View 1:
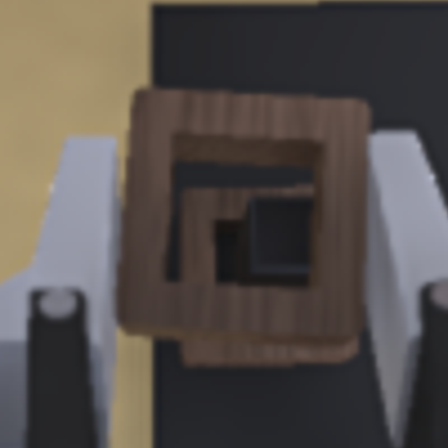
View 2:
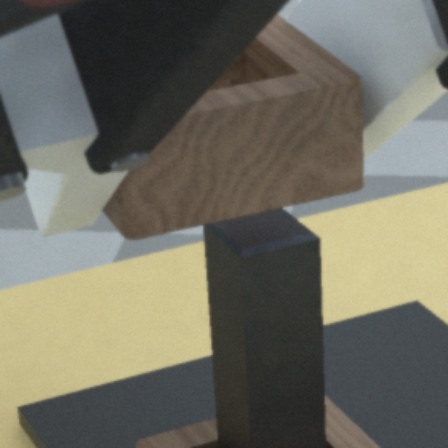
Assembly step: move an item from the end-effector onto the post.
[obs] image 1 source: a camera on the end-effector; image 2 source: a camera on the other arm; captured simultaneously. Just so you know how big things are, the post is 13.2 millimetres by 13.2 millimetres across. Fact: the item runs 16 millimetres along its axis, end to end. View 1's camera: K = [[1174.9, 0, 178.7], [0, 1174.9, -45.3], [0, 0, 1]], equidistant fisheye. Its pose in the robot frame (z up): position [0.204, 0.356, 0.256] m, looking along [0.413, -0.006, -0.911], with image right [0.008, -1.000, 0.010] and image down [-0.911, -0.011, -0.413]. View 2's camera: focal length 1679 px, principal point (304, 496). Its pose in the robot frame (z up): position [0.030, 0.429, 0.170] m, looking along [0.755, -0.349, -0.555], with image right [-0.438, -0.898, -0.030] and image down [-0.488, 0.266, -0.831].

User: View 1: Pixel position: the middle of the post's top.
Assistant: (290, 232)
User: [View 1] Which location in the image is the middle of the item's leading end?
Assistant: (241, 231)
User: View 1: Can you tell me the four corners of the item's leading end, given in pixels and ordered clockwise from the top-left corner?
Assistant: (137, 117), (355, 130), (349, 348), (119, 335)
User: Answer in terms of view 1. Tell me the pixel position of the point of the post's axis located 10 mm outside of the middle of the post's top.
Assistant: (297, 220)
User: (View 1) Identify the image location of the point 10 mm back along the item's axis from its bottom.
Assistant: (243, 218)
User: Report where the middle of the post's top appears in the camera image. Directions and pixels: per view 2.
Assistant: (260, 226)
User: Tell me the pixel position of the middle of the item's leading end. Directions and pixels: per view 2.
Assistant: (206, 170)
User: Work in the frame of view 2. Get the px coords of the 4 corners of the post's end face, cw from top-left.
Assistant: (210, 220), (278, 204), (312, 231), (242, 249)
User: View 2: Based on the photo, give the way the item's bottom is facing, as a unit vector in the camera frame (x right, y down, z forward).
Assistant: [0.05, 0.83, 0.56]
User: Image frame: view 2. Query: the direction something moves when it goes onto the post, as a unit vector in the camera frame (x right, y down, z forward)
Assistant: [0.03, 0.83, 0.55]
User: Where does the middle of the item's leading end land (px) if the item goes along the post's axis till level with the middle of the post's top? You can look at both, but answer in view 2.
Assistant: (211, 244)
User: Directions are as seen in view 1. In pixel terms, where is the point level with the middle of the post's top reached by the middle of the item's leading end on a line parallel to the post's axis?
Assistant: (236, 244)
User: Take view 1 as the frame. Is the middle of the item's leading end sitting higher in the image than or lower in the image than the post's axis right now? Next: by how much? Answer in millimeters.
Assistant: 2 mm lower
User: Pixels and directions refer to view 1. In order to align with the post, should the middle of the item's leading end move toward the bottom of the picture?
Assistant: no
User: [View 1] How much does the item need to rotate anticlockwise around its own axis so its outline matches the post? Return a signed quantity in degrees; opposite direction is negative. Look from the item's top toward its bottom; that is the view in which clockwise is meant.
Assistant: 4
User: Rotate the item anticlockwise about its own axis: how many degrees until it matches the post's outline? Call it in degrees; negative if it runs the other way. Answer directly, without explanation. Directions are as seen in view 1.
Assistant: 4
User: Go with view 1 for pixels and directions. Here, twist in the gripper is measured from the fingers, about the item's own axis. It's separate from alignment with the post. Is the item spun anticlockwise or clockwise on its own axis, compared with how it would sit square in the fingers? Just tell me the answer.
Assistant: clockwise
